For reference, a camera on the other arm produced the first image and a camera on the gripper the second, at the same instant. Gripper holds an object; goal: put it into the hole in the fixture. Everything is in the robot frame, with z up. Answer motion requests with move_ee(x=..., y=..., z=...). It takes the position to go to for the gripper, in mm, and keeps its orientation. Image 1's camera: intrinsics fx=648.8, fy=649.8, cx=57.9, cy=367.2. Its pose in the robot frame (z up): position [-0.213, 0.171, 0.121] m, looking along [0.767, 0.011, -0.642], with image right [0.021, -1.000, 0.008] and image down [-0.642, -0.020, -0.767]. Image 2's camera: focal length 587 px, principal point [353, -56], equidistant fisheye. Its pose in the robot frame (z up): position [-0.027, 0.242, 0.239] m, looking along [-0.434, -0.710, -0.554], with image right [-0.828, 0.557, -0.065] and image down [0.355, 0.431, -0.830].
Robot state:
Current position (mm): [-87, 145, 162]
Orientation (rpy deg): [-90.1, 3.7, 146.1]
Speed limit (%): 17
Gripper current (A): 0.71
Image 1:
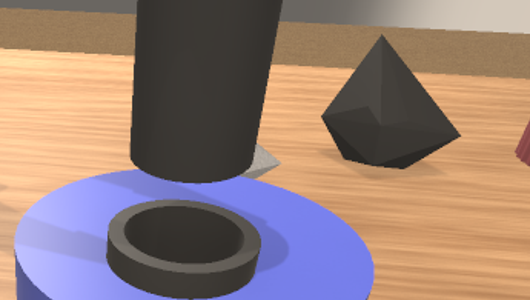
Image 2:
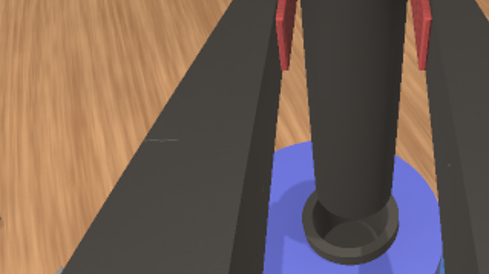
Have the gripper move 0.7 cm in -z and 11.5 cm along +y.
move_ee(x=-87, y=260, z=155)
